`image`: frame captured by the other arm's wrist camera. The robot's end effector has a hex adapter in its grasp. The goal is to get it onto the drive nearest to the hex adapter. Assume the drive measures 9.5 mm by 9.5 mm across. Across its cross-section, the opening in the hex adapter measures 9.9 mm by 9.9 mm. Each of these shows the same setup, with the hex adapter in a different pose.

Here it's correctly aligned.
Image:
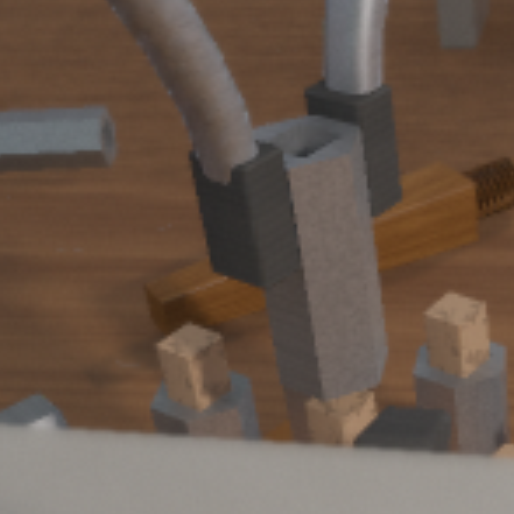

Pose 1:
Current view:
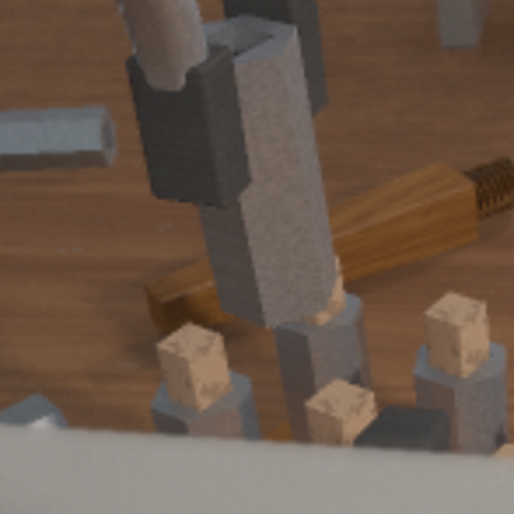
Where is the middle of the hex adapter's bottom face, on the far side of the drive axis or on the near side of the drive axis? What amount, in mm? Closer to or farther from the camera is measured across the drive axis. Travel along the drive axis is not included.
Near side, 5 mm
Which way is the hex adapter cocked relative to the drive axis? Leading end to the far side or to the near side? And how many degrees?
Far side, 1.5 degrees
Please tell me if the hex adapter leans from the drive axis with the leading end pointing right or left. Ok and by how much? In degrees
Right, 1.3 degrees

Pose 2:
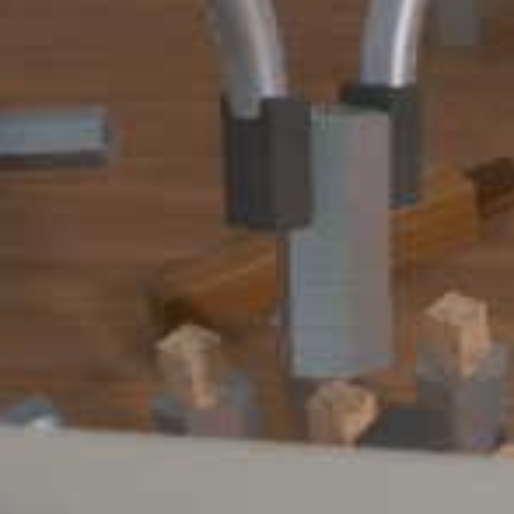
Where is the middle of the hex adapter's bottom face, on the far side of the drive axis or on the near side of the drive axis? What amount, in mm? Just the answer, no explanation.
0 mm
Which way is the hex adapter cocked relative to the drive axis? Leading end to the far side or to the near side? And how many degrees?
Near side, 17.1 degrees
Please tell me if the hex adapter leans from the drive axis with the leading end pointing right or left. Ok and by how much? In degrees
Left, 7.0 degrees

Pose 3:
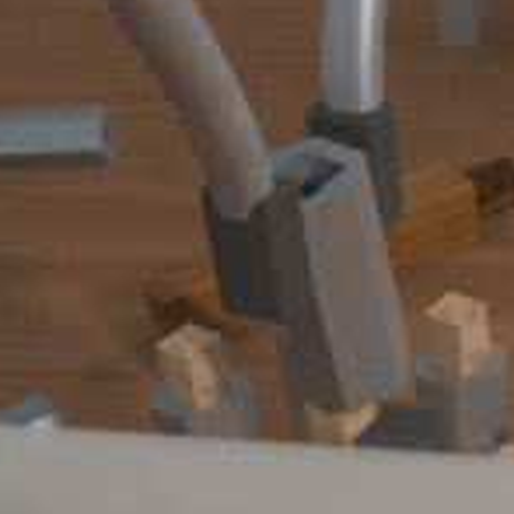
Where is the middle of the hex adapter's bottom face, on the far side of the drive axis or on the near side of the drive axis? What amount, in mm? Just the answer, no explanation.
Far side, 1 mm
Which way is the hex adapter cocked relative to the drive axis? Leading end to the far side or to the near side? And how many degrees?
Far side, 9.4 degrees
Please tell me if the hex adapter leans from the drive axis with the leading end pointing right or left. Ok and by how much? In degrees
Right, 5.4 degrees
